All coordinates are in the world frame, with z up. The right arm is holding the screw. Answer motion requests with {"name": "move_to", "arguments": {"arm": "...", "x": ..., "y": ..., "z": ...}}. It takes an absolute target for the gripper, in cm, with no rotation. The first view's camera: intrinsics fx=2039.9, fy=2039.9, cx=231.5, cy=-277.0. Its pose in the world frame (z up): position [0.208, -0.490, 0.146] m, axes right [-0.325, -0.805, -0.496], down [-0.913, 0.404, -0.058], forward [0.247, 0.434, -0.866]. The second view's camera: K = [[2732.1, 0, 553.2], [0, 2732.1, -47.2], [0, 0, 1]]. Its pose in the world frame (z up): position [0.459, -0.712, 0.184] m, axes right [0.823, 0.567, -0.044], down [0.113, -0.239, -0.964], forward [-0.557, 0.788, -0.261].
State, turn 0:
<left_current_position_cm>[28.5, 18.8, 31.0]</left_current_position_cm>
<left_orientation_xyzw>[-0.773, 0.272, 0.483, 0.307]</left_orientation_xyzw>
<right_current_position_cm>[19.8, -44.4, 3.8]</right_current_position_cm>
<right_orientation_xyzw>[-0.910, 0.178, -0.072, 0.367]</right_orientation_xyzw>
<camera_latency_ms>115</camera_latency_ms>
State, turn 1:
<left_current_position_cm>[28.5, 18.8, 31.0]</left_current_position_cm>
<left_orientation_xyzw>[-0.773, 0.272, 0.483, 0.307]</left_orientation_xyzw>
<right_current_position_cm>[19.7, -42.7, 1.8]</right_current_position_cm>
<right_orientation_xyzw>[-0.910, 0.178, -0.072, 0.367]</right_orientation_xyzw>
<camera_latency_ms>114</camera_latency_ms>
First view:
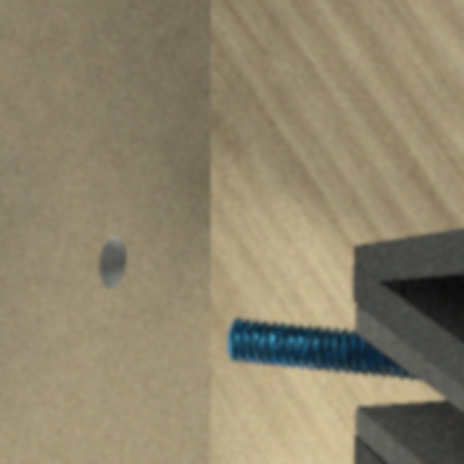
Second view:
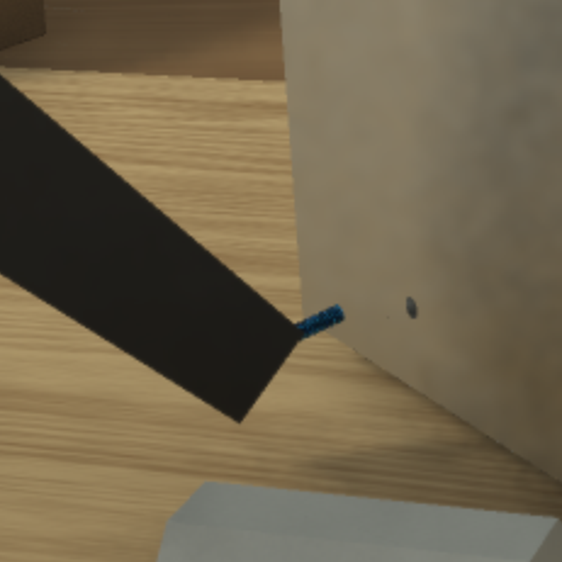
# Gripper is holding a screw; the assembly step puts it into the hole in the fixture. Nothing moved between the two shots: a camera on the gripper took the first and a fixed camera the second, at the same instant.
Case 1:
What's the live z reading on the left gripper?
31.0
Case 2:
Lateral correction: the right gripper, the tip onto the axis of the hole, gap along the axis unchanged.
{"name": "move_to", "arguments": {"arm": "right", "x": 20.1, "y": -42.9, "z": 1.7}}
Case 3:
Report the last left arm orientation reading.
[-0.773, 0.272, 0.483, 0.307]
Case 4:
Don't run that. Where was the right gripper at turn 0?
[19.8, -44.4, 3.8]
